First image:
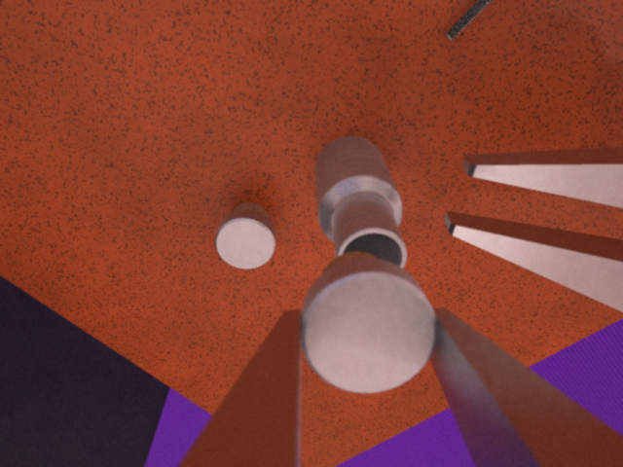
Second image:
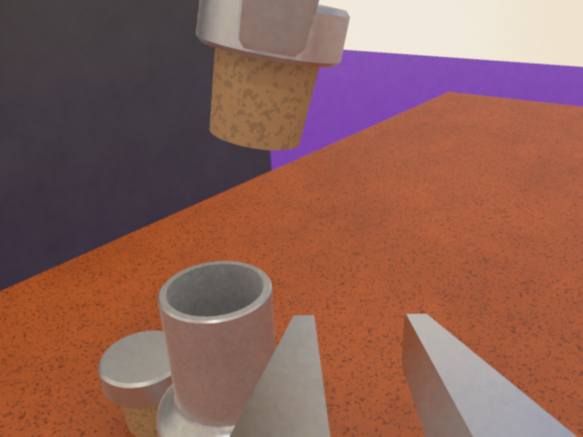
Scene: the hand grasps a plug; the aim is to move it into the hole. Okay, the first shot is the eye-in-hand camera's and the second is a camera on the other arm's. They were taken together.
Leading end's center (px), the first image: (355, 284)
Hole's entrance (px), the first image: (371, 259)
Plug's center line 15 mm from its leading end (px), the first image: (361, 308)
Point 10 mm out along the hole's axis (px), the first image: (375, 275)
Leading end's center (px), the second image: (254, 135)
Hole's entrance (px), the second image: (215, 288)
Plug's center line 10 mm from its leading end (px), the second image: (262, 91)
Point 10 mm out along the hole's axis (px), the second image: (210, 249)
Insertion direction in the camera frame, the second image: [0.05, 0.90, 0.42]
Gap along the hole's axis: 32.0 mm
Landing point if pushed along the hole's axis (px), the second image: (264, 260)
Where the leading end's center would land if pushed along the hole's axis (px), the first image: (345, 229)
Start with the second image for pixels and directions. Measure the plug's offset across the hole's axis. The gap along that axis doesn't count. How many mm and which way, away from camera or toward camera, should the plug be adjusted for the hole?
10.5 mm toward the camera.
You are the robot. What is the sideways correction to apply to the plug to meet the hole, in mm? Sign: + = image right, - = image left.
-12.3 mm
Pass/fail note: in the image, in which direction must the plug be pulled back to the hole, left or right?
Left
